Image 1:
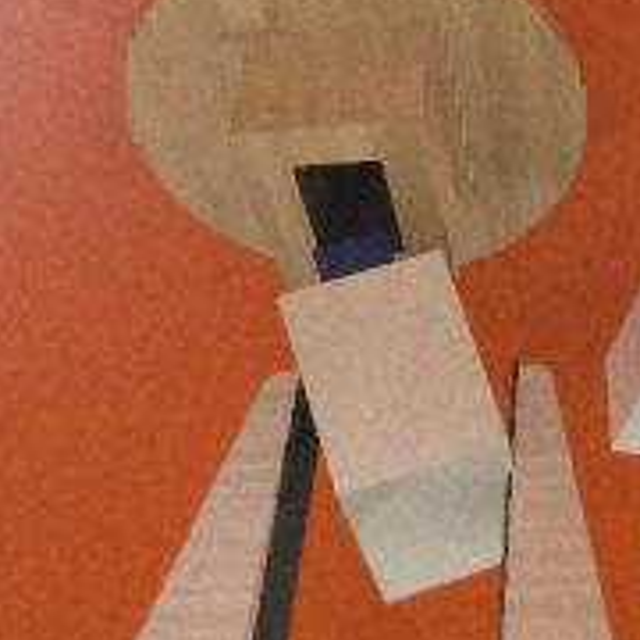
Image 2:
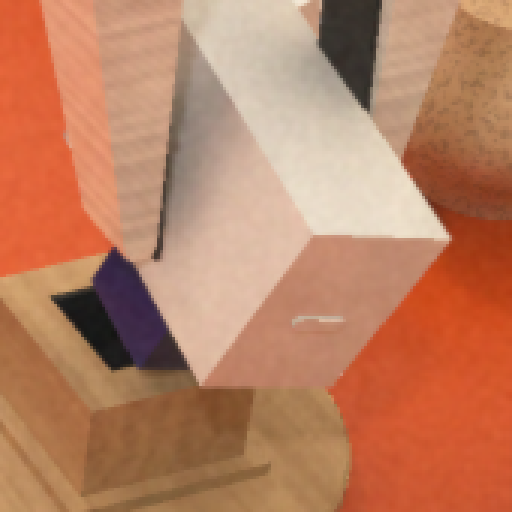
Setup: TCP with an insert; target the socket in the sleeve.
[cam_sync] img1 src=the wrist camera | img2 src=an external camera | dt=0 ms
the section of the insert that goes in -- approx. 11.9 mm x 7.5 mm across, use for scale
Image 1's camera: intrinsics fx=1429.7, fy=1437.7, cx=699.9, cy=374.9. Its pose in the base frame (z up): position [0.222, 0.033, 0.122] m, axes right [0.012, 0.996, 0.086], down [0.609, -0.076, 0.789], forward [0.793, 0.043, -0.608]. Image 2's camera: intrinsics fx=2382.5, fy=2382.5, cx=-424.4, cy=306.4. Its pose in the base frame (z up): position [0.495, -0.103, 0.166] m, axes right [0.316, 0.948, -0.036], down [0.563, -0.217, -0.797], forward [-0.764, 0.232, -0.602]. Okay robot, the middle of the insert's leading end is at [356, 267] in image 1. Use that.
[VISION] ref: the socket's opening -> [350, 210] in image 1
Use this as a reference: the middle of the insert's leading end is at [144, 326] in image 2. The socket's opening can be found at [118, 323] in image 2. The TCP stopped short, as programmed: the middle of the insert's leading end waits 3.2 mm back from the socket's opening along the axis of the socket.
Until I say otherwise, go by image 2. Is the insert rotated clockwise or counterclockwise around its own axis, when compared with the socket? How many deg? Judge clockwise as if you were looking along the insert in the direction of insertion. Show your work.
Across its tip, its midline runs from [121, 284] to [167, 370]
Matched to the socket, that would run from [120, 284] to [169, 370]
So it's rolled about 2° clockwise
=> clockwise, 2°

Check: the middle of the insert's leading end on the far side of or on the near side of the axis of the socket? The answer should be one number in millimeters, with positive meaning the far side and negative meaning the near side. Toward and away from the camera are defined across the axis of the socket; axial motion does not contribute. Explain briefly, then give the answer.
Image 2: tip at [144, 326], socket at [118, 323]
Image 1: tip at [356, 267], socket at [350, 210]
Let g be the gap along the axis, d the offset away from image 2's camera, and s the offset to the right in image 2
s ≈ 2.5 mm
In image 2 it looks 0.0 mm out along the axis: 0.8 g + 0.6 d = 0.0
In image 1 it looks 5.7 mm out along the axis: 0.72 g - 0.66 d + 0.22 s = 5.7
Solving: g = 3.2 mm, d = -4.3 mm
=> -4.3

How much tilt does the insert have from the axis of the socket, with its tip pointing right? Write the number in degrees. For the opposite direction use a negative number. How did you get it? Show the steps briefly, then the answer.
Tip at [144, 326]
30 mm back along its center line: [298, 108]
If it were straight, that would be at [179, 68]
The difference has a component of 123.1 px right
At about 11.31 px/mm, that's 123.1 / 11.31 = 10.9 mm
Its back end leans asin(10.9 / 30) = 21° that way, so its tip points left
=> -21

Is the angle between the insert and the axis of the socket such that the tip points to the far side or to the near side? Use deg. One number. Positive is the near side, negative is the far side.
-3

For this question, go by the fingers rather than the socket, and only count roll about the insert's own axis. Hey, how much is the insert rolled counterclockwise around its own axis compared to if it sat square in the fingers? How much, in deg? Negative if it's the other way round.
-3

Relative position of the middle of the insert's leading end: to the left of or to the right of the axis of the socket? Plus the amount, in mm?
right, 2.5 mm

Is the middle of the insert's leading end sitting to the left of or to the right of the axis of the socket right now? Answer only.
right
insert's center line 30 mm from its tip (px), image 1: [440, 527]
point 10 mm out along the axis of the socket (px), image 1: [344, 284]
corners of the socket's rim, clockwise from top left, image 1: [296, 169], [378, 163], [401, 249], [324, 255]
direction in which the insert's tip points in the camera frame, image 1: [-0.36, -0.86, 0.37]
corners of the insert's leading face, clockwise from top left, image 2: [92, 284], [150, 285], [197, 370], [137, 369]
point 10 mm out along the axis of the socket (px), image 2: [129, 244]
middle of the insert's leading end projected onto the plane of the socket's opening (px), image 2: [140, 352]
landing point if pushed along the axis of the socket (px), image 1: [357, 244]
